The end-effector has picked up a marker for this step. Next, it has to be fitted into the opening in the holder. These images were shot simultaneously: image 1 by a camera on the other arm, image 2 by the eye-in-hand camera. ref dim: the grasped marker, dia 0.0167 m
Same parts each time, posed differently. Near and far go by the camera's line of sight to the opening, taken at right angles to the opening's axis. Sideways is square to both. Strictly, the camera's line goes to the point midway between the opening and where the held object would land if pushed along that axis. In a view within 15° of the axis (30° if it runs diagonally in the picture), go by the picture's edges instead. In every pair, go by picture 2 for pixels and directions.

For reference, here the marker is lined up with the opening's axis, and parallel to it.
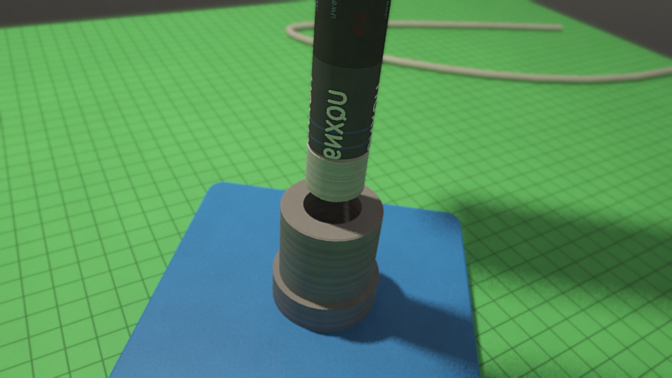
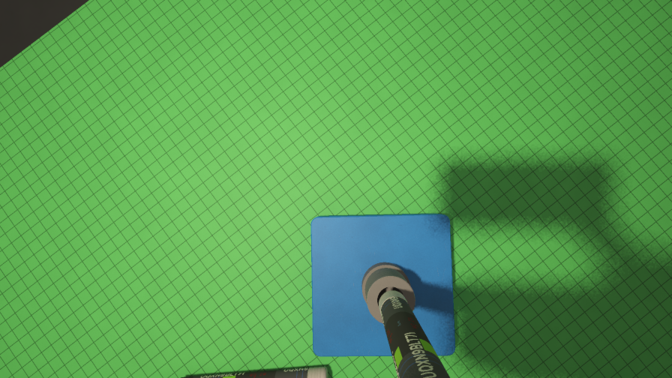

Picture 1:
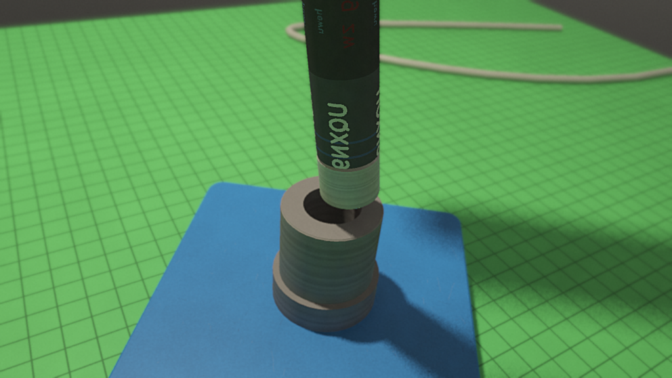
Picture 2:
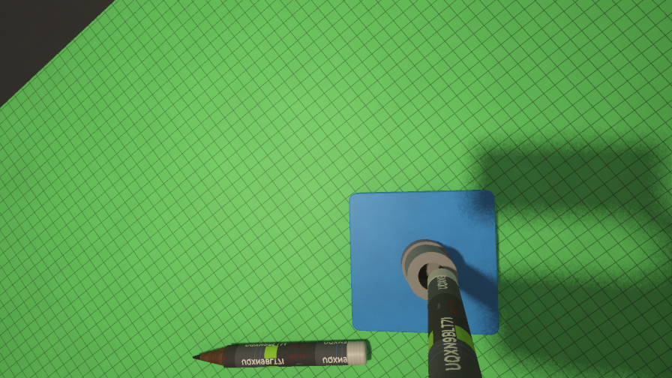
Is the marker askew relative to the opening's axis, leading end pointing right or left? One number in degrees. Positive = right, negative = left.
8
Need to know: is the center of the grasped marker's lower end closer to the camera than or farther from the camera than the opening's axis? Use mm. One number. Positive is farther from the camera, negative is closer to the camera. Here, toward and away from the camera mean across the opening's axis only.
3
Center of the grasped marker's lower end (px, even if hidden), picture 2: [442, 281]
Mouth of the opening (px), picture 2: [432, 276]

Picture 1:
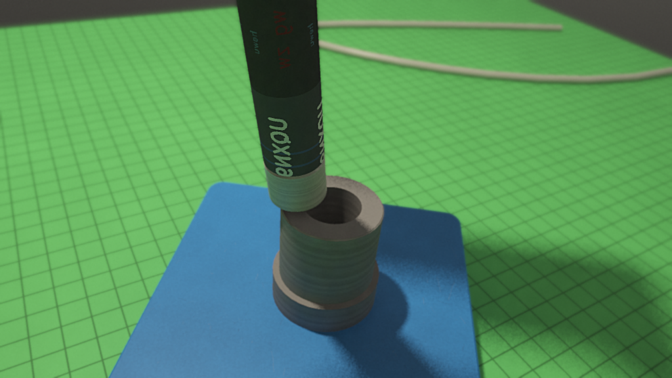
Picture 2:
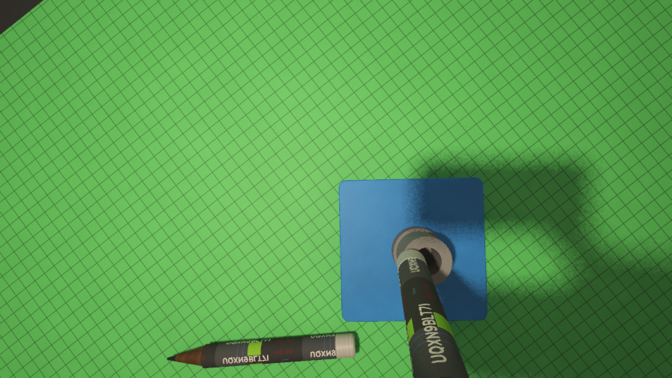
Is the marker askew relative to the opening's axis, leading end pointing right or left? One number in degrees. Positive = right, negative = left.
5
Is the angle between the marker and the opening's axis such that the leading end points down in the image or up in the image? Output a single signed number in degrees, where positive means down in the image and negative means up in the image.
-9
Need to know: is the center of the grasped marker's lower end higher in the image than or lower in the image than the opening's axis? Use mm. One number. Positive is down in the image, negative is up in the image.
0
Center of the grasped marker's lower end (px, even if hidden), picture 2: [410, 262]
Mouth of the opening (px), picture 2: [427, 261]

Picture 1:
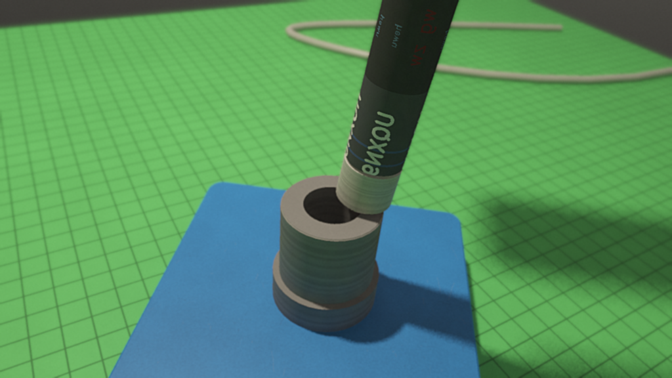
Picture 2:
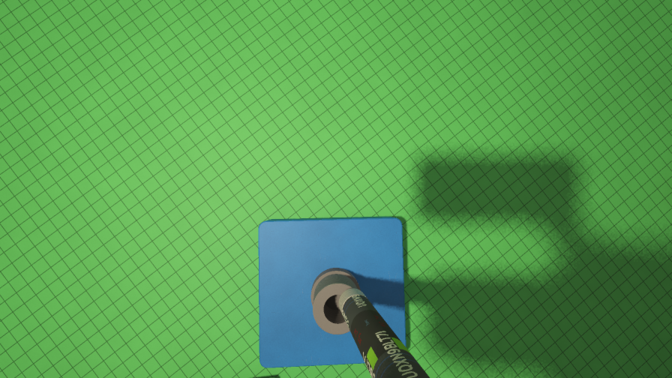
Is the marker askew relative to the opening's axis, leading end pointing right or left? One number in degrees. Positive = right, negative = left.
-6
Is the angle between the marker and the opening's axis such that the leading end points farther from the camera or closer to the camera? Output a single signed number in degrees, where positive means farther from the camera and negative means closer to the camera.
-2
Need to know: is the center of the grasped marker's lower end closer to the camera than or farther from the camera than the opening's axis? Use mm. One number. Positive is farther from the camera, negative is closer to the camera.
-2
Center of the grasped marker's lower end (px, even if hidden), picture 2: [352, 302]
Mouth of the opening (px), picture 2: [337, 309]
